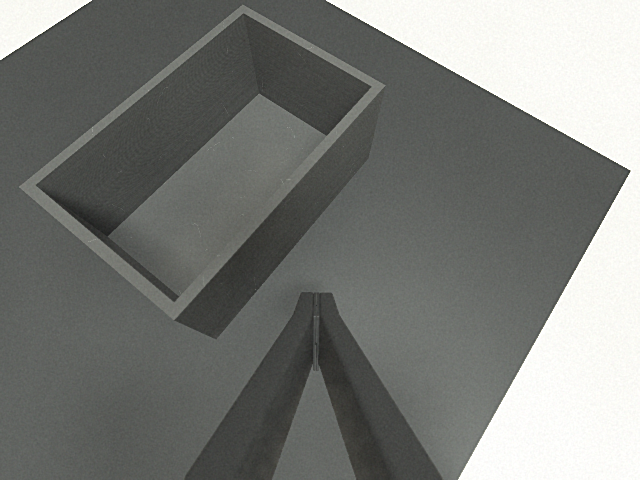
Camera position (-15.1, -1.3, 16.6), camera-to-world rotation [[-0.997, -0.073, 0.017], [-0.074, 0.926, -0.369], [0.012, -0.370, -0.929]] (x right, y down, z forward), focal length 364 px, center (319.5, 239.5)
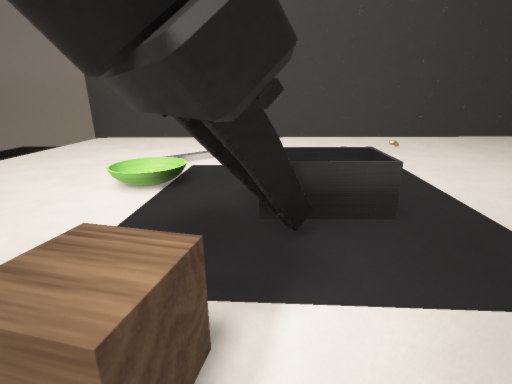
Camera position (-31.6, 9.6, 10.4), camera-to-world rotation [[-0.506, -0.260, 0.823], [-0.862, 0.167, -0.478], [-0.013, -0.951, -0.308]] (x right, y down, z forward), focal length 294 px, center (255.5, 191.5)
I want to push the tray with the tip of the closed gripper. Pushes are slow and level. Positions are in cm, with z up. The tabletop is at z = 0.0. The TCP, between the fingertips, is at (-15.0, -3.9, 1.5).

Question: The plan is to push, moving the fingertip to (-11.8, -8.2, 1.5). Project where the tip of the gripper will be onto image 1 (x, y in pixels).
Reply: (254, 218)

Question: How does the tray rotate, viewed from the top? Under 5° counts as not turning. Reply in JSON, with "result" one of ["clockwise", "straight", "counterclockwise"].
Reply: {"result": "straight"}
